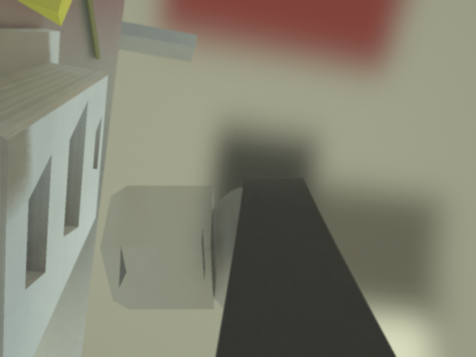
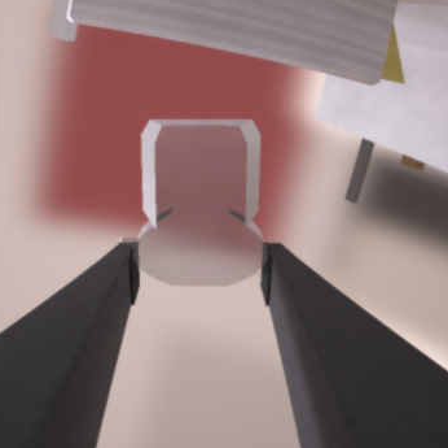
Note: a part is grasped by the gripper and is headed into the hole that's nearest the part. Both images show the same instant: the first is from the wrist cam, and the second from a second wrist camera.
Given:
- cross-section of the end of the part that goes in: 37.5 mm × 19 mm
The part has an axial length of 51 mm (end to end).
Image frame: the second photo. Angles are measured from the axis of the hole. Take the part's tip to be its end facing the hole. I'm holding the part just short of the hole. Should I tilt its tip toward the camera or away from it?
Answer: Toward the camera.
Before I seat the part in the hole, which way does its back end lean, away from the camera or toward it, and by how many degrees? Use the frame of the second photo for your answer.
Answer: Toward the camera, by 3 degrees.
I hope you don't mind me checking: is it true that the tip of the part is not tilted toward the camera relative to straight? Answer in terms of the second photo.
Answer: Yes
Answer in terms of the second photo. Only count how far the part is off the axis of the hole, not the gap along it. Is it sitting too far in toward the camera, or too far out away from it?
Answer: Too far in toward the camera
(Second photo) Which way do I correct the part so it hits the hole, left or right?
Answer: right
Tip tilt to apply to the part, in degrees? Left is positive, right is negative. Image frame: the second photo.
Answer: -12°
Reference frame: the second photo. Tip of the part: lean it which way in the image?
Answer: Right
